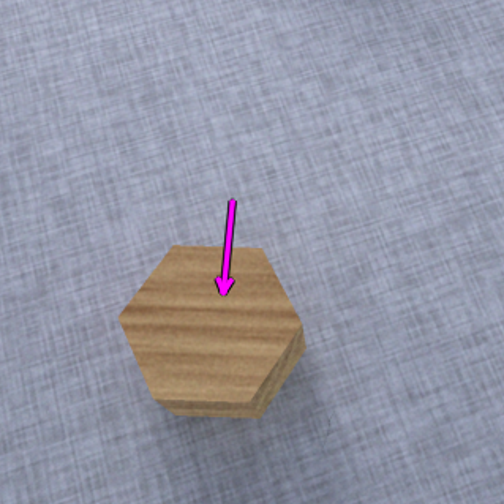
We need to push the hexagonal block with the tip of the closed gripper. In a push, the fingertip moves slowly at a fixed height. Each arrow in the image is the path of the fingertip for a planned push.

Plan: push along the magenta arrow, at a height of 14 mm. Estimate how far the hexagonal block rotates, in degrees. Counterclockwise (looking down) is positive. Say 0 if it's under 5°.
0
